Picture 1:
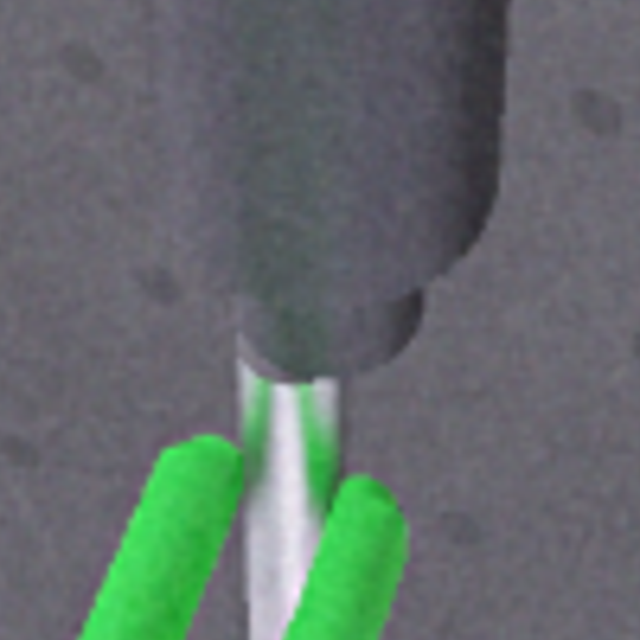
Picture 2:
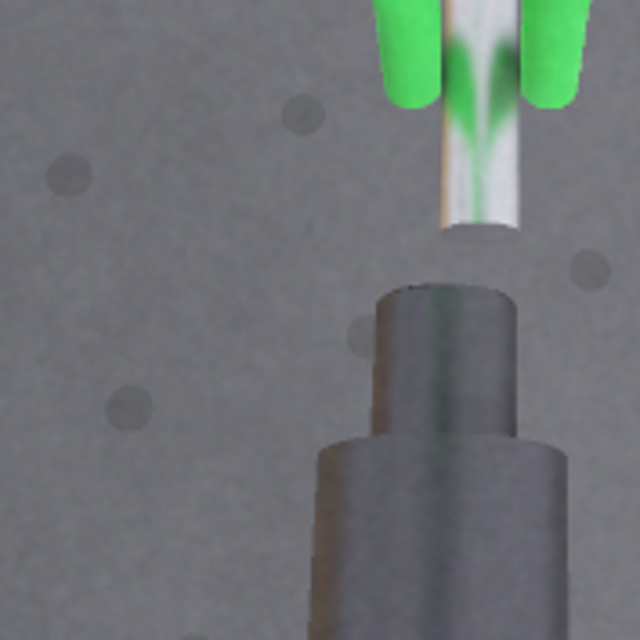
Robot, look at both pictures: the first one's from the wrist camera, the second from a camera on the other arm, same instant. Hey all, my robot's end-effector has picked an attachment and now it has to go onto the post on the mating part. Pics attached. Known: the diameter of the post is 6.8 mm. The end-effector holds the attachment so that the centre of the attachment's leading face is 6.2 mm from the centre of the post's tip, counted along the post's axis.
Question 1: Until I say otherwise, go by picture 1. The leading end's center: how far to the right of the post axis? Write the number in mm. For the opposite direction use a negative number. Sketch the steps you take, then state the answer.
Leading end at (329, 300), post at (293, 339)
Gap along the axis ≈ 6.2 mm
Pushed straight on, it lands at (329, 364)
Its miss has a component of 35.5 px to the right
Scale that way ≈ 16.64 px/mm
Offset = 35.5 / 16.64 = 2.1 mm
=> 2.1

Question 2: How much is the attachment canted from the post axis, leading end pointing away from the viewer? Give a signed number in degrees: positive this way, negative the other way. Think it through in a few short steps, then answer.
If it were straight, the attachment would be seen about 37° from end-on
It's seen about 36° from end-on
Its rear end leans 37 - 36 = 1° toward the viewer, so its leading end points away from the viewer
=> 1

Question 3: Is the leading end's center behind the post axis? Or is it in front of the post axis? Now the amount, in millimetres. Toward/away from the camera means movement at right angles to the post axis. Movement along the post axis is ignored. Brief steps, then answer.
Picture 1: leading end at (329, 300), post at (293, 339)
Picture 2: leading end at (446, 303), post at (480, 234)
Let g be the gap along the axis, d the offset away from picture 1's camera, and s the offset to the right in picture 1
s ≈ 2.1 mm
In picture 1 it looks 2.1 mm out along the axis: 0.6 g + 0.8 d - 0.01 s = 2.1
In picture 2 it looks 5.5 mm out along the axis: 0.95 g + 0.29 d + 0.1 s = 5.5
Solving: g = 6.2 mm, d = -2.0 mm
=> In front, 2.0 mm
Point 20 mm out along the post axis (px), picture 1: (289, 120)
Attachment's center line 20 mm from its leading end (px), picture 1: (327, 78)
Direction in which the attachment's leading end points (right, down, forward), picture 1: [-0.04, 0.74, 0.67]
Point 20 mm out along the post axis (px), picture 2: (478, 481)
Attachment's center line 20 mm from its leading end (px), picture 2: (440, 561)
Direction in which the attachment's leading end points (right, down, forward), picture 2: [0.00, -0.91, 0.42]
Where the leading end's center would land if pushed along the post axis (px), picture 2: (447, 230)
